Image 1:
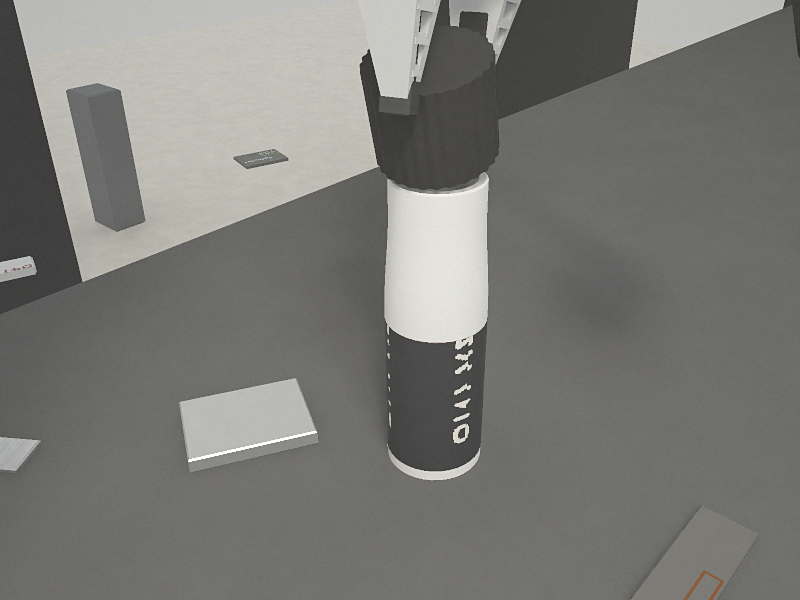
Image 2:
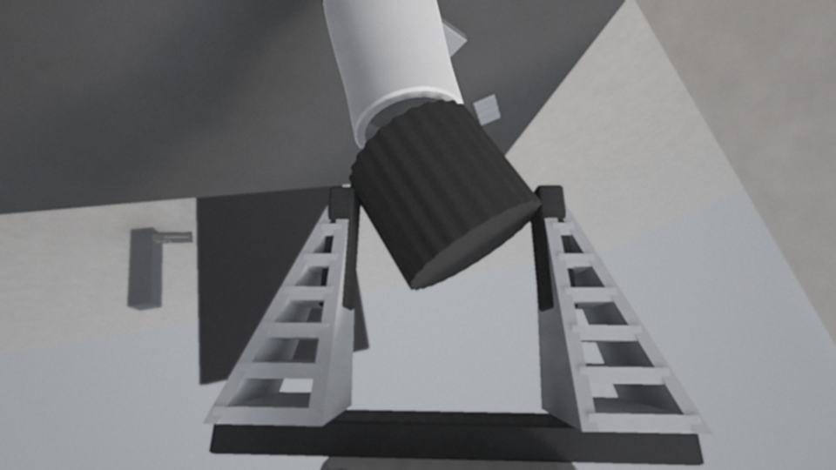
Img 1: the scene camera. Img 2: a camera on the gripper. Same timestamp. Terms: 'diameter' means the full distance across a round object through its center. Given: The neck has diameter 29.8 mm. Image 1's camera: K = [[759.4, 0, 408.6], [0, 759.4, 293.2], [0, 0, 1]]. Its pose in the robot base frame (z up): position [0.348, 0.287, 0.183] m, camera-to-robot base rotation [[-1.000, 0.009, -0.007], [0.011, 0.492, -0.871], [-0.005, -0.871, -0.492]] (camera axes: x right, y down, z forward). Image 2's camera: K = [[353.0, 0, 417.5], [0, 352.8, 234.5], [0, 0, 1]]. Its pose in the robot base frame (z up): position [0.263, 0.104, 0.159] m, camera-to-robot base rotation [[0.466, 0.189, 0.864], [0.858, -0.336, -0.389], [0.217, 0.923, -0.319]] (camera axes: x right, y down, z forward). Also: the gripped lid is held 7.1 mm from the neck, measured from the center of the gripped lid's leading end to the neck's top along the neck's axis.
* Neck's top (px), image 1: (437, 175)
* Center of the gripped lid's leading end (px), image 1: (437, 151)
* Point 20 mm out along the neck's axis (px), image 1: (438, 108)
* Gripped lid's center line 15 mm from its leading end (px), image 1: (432, 106)
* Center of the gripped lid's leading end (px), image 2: (412, 155)
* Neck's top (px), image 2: (411, 130)
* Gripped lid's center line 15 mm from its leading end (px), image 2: (442, 200)
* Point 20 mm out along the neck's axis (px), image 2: (428, 197)
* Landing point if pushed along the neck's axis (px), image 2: (406, 133)
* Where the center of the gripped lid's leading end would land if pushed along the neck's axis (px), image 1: (437, 174)

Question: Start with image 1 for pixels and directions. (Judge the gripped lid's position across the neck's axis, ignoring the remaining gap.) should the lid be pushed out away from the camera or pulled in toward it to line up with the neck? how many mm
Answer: pulled in toward the camera, 1.5 mm

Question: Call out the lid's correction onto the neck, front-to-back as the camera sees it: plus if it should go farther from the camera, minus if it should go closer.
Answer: -1.5 mm

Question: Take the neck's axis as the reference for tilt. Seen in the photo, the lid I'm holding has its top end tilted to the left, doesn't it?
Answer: Yes

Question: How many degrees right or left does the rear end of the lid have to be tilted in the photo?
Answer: 6° right.

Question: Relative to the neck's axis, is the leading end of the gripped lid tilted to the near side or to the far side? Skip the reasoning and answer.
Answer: Far side

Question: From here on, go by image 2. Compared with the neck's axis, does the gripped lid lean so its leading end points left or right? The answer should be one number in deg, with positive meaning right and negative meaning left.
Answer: -18

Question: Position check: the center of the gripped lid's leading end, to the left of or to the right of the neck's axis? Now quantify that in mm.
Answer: Left, 1.3 mm

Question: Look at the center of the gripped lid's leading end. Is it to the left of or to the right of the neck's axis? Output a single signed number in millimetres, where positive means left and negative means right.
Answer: 1.3
